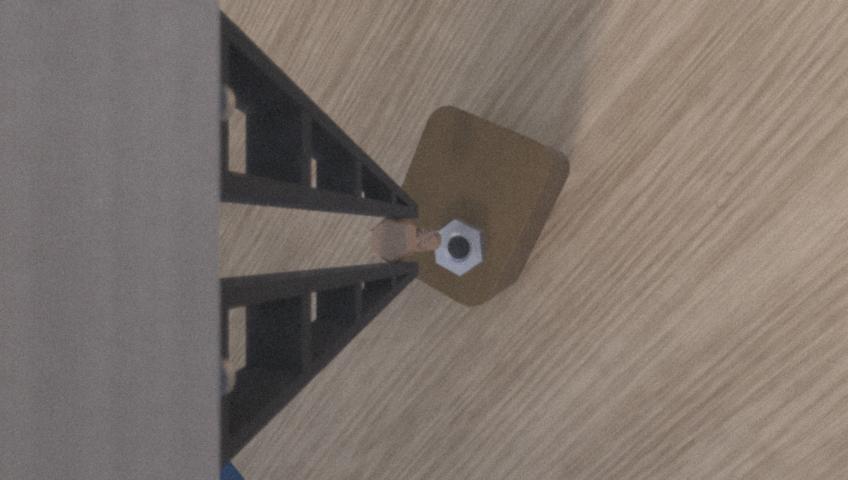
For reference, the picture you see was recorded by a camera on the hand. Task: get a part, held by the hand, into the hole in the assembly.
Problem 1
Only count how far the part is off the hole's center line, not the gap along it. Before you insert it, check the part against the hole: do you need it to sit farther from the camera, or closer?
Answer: Closer

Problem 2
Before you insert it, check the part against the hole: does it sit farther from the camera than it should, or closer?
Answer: Farther

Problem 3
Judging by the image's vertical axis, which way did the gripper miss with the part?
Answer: Up

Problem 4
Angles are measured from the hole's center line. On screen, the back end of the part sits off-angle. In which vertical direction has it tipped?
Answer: Up

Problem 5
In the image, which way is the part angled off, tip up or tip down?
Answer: Tip down

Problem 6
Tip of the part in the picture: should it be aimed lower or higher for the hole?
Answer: higher

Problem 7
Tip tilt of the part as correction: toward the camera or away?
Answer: As correction, the tip should be tilted 7° toward the camera.
